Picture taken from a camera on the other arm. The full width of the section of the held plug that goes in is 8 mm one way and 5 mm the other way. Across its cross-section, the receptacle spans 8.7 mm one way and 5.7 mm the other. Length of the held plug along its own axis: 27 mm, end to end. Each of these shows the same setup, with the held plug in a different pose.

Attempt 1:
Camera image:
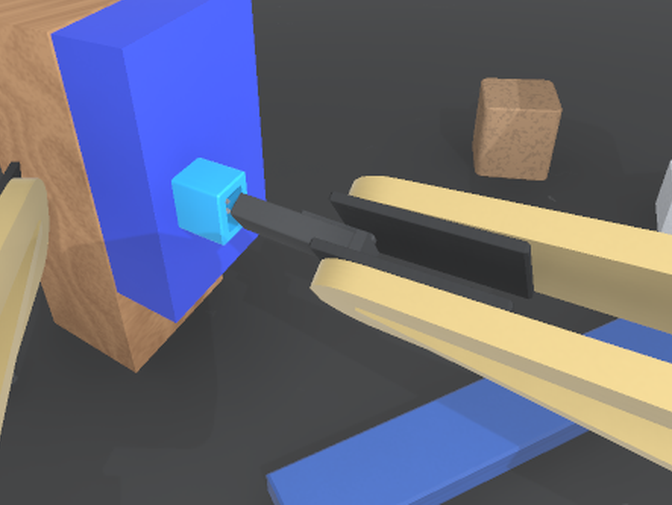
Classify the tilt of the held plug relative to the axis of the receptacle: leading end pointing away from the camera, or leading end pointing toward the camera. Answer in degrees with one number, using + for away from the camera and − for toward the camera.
1.9

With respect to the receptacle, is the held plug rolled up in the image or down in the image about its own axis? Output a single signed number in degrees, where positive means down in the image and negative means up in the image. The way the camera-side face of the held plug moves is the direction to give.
30.4

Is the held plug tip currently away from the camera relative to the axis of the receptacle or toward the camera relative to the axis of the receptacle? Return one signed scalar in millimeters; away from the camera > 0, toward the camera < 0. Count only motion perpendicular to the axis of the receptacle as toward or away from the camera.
-0.2

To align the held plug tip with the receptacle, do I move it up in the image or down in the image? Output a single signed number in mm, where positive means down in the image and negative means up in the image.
0.2

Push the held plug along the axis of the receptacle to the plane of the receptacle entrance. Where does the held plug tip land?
(235, 208)

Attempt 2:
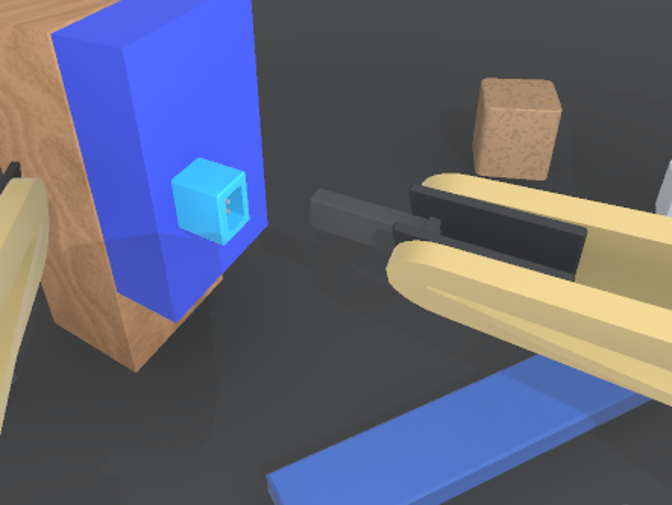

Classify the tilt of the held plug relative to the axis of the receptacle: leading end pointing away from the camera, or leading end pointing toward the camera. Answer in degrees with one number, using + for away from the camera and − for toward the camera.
-1.1

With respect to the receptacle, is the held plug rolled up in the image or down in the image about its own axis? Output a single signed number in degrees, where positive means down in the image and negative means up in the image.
-0.4

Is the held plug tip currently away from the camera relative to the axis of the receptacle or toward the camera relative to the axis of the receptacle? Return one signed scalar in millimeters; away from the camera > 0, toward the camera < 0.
22.8

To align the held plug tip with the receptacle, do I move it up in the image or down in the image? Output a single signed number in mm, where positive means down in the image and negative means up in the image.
6.0

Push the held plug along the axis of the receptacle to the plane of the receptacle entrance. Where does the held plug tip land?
(288, 198)

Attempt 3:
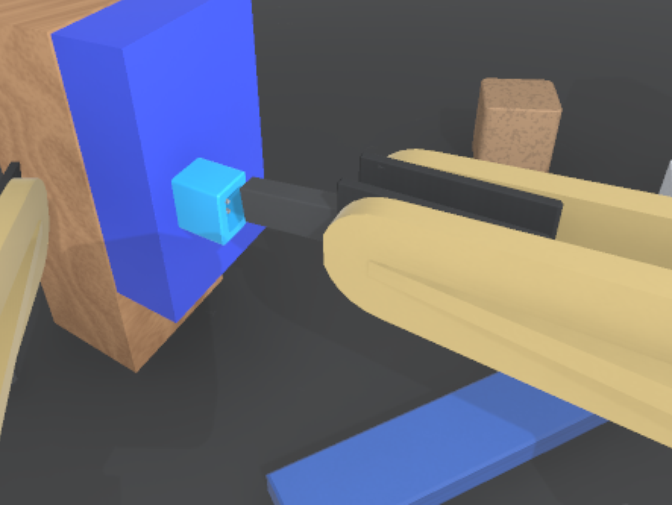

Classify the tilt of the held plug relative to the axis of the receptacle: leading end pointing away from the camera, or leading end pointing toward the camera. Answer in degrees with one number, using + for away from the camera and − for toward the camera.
3.3

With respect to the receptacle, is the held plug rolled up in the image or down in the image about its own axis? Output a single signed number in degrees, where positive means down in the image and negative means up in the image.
-1.8

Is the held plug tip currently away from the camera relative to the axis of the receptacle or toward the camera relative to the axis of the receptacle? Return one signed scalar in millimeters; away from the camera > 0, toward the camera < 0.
-2.6

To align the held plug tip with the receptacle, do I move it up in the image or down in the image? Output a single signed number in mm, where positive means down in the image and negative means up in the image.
2.8

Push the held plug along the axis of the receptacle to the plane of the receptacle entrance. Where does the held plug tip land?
(233, 193)

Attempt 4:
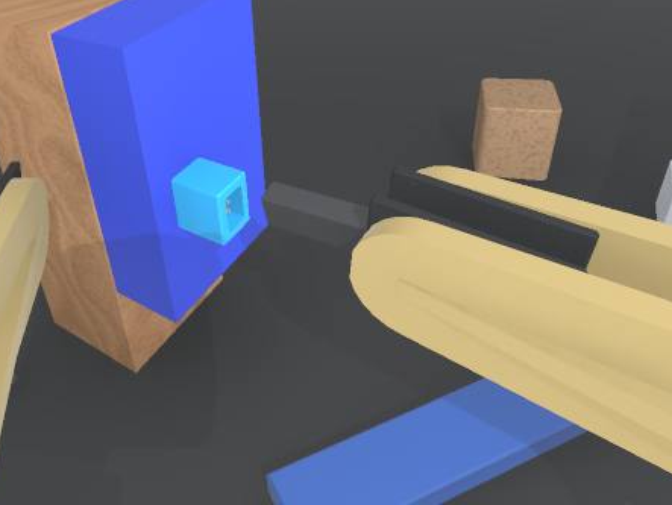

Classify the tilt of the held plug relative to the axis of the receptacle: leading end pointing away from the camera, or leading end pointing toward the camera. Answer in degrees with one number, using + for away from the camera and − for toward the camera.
-2.3

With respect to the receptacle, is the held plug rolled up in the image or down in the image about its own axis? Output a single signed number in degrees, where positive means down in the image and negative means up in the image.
13.3

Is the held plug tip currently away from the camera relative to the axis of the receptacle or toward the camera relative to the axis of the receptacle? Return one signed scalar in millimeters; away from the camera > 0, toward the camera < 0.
-1.9

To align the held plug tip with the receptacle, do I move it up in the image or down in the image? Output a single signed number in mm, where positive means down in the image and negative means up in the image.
3.5

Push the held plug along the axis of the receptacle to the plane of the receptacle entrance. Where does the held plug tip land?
(236, 191)

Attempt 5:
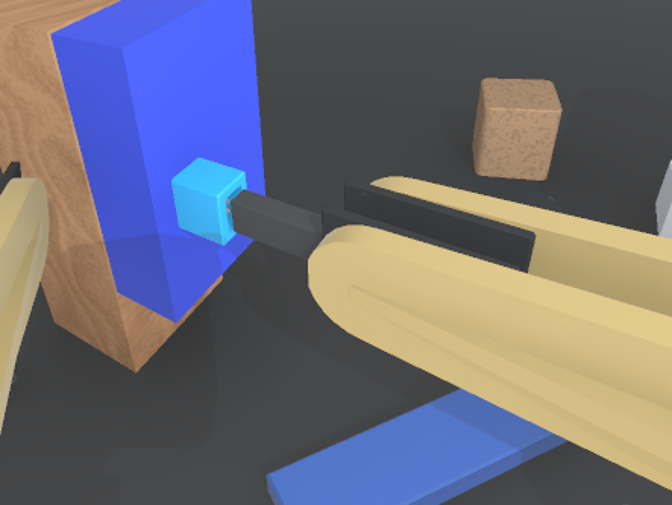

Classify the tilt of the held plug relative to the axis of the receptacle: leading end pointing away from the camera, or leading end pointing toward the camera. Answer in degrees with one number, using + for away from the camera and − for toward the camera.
-0.1

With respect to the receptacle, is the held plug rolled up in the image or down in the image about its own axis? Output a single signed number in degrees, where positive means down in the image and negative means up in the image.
0.0

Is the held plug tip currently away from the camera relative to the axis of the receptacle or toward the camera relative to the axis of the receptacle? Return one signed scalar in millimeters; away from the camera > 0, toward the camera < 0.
0.0

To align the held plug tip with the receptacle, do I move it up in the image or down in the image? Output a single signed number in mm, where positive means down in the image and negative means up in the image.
0.0

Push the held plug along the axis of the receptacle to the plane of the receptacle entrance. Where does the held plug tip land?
(235, 209)

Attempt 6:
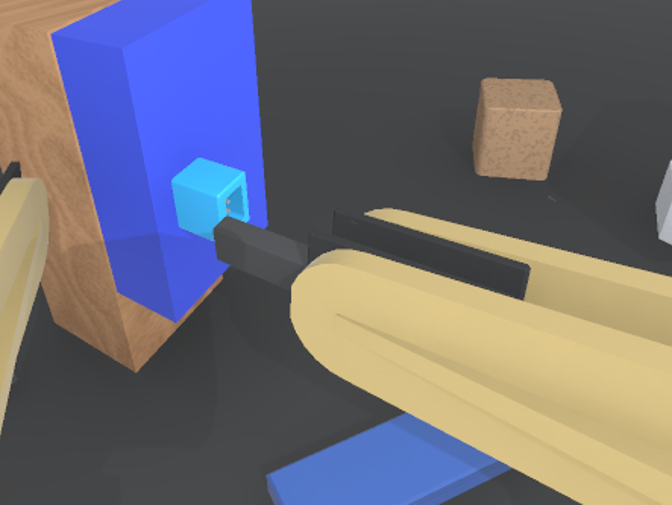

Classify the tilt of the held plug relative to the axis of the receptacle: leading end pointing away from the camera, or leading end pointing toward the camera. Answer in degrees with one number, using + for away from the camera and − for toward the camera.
0.0

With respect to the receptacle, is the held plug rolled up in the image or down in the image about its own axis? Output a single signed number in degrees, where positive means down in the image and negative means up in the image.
0.8

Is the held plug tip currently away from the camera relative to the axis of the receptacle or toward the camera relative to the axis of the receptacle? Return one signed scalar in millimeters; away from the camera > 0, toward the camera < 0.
-4.4

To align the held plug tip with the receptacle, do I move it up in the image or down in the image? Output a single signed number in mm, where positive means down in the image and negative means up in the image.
-6.2

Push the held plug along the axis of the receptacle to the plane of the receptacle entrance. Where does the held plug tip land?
(214, 234)

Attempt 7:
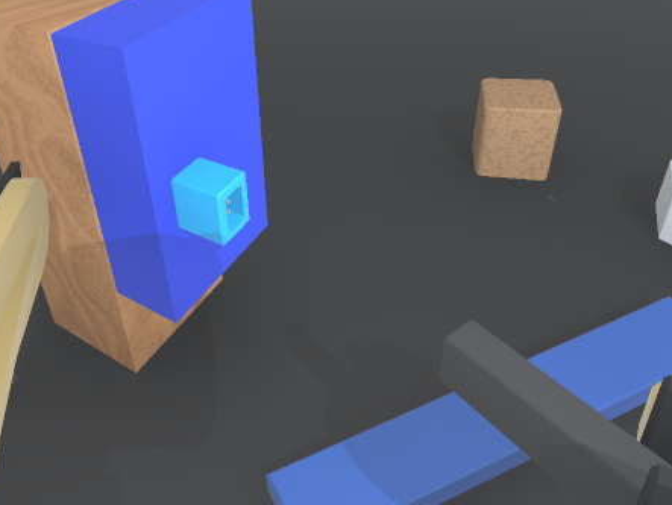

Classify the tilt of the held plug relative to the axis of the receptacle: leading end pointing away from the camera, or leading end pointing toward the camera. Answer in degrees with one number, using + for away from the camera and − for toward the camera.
15.2

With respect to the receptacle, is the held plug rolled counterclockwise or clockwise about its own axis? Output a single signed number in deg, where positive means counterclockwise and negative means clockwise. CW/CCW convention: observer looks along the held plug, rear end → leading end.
-0.3

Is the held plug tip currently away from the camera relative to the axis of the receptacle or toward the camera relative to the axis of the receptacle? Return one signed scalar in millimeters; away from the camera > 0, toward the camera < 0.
-22.9

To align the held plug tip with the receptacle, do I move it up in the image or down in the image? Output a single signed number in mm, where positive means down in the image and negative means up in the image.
-7.9

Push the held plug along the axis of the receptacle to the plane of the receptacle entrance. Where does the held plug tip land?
(159, 225)

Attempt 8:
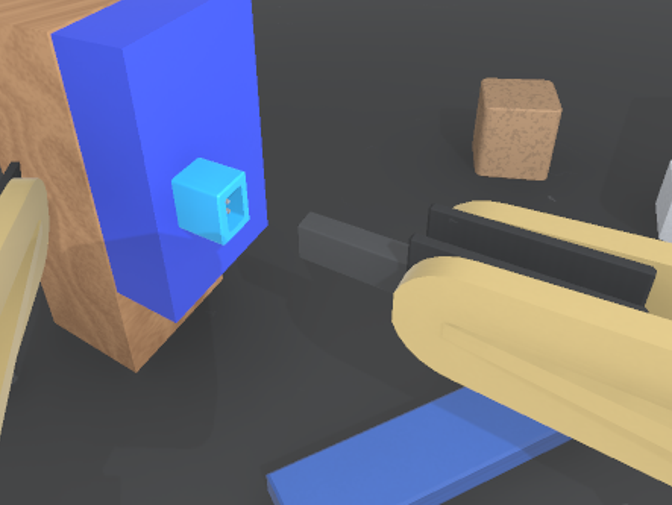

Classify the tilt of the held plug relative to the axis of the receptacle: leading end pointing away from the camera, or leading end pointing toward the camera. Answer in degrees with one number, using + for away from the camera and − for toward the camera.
0.0

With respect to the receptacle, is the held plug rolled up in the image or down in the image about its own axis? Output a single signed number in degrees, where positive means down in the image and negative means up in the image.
0.0

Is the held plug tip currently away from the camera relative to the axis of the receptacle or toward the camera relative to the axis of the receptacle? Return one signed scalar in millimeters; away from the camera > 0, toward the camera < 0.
0.0

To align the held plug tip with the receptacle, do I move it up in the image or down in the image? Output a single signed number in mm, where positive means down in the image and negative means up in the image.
0.0

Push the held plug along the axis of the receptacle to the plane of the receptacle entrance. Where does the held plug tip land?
(235, 209)
